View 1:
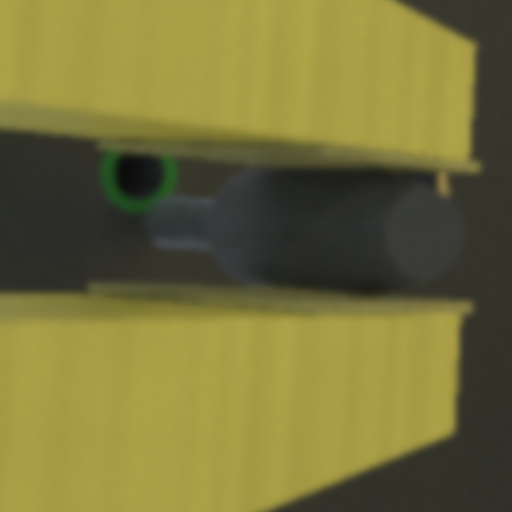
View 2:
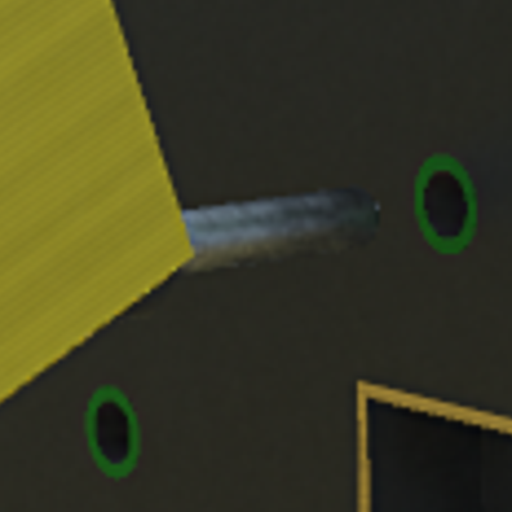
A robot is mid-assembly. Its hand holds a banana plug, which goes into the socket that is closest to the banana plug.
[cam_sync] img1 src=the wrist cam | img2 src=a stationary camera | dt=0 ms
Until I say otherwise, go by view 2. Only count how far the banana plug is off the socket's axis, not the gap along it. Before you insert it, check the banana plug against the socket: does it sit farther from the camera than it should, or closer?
Farther
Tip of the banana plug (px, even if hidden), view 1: (165, 222)
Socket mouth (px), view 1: (139, 172)
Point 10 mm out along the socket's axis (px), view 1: (187, 171)
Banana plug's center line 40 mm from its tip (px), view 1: (413, 233)
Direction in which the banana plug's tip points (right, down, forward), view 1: [-0.52, 0.06, 0.85]
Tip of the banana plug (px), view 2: (366, 215)
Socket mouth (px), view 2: (445, 204)
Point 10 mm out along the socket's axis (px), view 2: (321, 223)
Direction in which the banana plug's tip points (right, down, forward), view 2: [0.73, -0.07, 0.68]
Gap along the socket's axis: 3.4 mm
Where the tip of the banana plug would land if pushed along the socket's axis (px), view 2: (408, 209)
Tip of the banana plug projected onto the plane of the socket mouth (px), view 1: (149, 221)
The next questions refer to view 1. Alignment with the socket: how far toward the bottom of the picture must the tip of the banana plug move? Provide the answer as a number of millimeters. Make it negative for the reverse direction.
-4.0
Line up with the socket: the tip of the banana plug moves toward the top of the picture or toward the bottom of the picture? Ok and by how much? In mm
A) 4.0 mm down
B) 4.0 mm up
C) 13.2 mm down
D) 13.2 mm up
B
